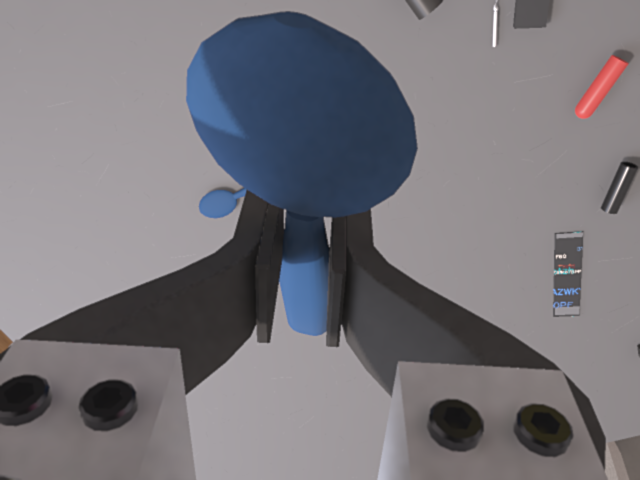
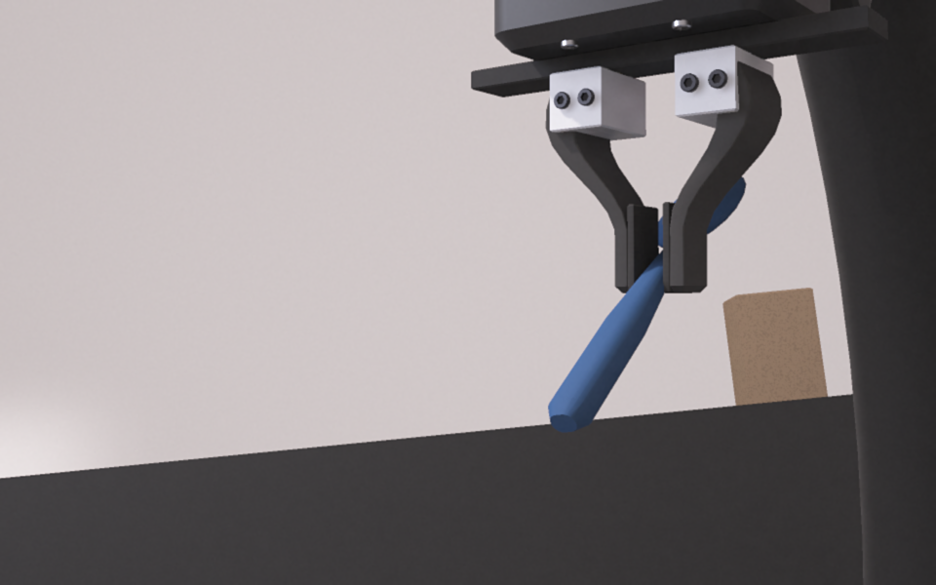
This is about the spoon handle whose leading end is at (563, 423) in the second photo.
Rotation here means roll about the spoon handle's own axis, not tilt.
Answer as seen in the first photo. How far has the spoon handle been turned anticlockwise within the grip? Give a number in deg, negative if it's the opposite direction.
-10.0
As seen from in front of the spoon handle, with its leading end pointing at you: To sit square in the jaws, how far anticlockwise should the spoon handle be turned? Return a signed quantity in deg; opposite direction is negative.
-10.0
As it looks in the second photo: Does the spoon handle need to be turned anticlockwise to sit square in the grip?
no
